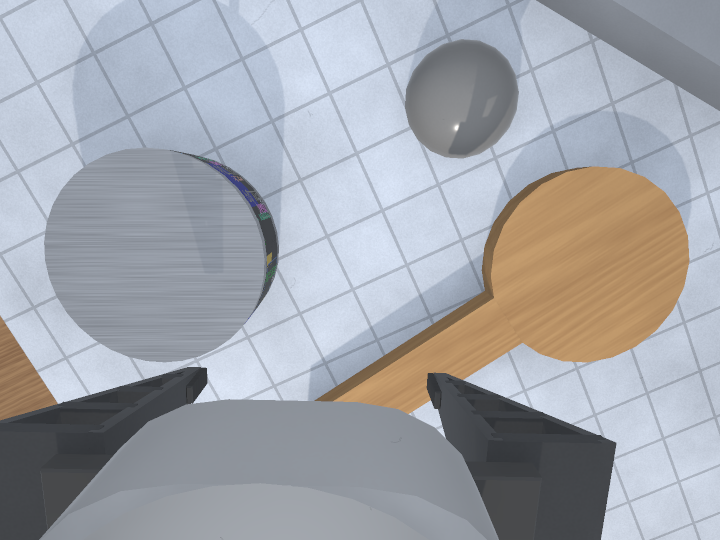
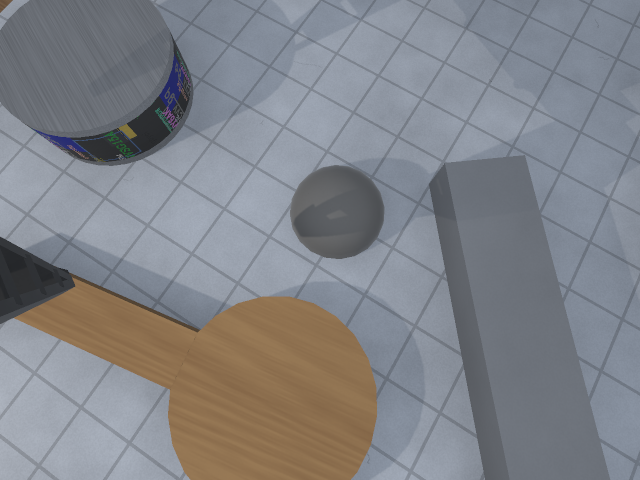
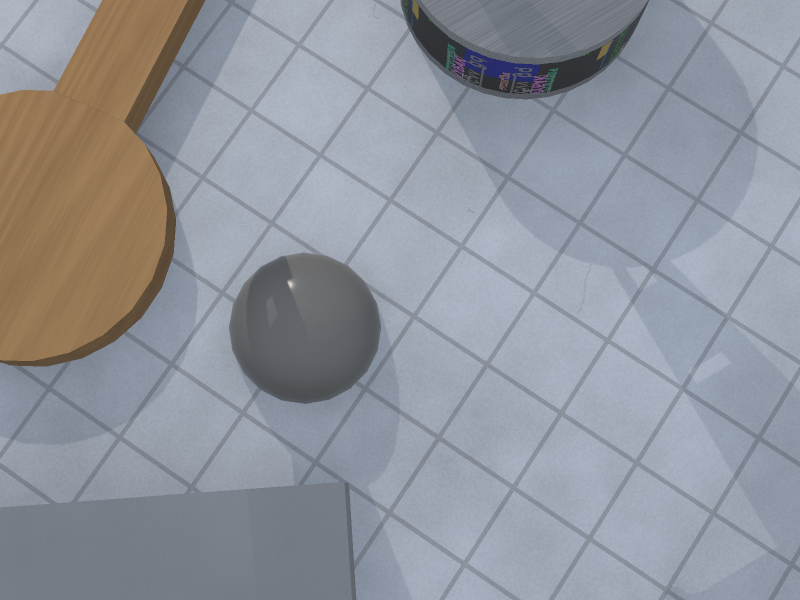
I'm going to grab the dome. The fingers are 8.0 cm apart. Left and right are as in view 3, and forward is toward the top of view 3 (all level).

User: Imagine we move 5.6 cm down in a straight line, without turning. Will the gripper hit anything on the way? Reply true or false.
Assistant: true
